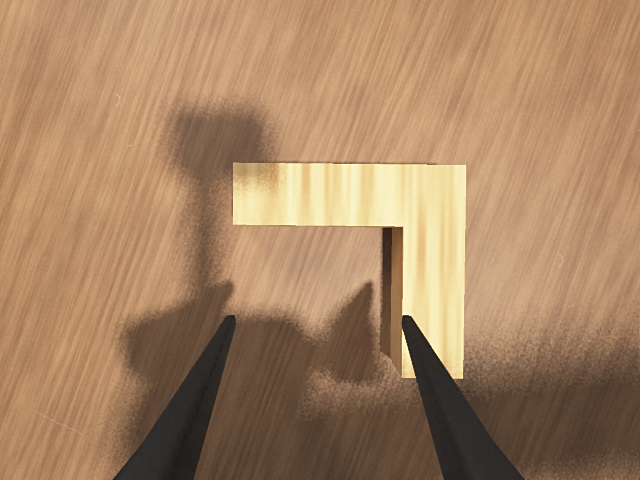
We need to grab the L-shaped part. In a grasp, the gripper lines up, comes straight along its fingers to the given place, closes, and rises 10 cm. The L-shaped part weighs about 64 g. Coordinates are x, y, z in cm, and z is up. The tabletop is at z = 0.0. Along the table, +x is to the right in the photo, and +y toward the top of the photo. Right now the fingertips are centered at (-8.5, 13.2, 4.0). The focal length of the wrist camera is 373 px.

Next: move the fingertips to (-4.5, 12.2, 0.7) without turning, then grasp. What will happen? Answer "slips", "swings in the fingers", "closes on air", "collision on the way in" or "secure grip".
secure grip

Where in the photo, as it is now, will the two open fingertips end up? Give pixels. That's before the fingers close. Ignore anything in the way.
(336, 325) and (471, 325)
